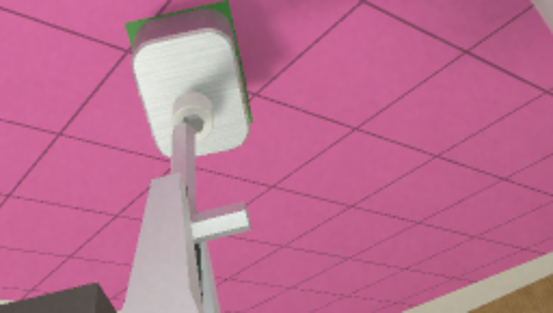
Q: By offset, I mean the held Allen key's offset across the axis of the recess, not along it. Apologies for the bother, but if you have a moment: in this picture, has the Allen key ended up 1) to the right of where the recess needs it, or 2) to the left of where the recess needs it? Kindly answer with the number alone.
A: 2
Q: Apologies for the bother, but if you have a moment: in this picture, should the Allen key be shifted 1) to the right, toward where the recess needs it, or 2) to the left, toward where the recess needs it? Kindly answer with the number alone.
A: 1
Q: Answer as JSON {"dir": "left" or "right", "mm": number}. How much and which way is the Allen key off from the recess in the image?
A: {"dir": "left", "mm": 2.6}
